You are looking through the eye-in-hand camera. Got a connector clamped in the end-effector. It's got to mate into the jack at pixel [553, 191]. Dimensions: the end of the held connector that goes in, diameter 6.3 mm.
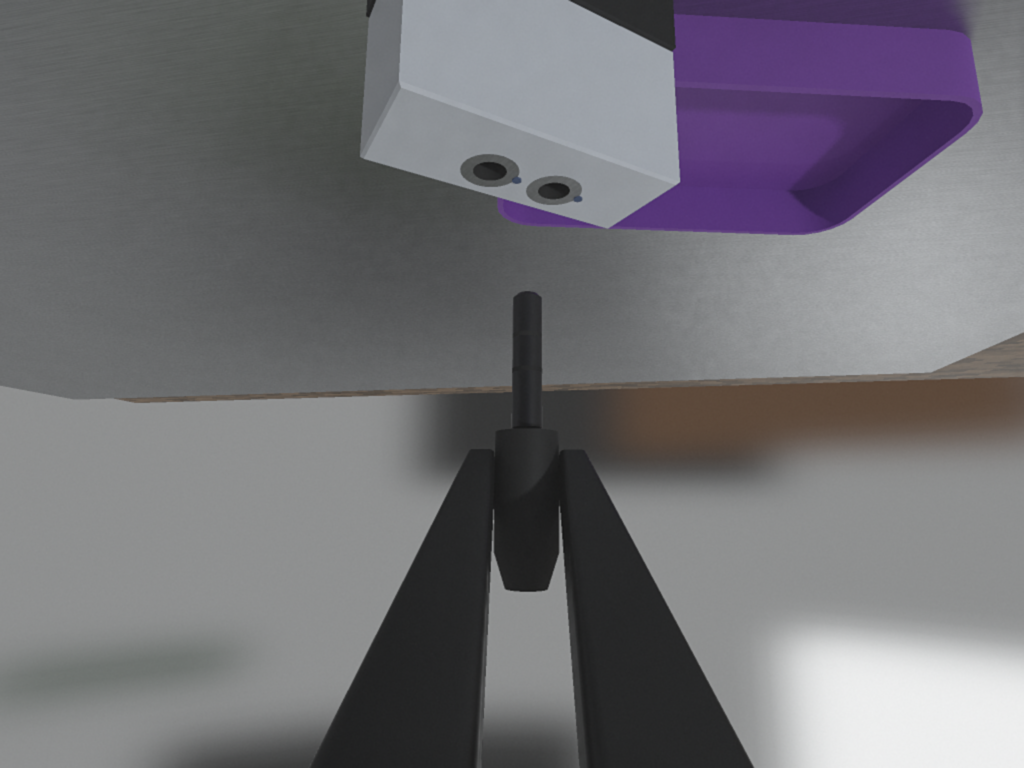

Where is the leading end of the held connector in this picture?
[527, 294]
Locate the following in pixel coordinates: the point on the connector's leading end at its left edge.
[517, 294]
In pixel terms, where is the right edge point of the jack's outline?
[570, 190]
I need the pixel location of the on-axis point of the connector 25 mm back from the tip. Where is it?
[527, 408]
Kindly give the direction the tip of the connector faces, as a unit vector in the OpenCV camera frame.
[0.01, -0.98, 0.20]
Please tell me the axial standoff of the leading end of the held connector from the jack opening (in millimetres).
21 mm
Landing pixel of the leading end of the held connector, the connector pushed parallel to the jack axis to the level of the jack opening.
[527, 204]
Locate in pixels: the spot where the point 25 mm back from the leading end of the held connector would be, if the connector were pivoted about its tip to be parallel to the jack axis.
[527, 408]
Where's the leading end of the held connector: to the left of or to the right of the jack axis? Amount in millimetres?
Left, 6 mm
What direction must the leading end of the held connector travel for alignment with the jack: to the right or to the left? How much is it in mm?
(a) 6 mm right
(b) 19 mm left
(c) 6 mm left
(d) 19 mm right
a
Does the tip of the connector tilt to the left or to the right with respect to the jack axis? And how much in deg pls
0°
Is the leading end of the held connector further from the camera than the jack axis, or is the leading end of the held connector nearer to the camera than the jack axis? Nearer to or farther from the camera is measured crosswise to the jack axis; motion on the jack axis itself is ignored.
Further
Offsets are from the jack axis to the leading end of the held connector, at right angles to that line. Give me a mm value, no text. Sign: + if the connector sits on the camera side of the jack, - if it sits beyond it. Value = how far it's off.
-6
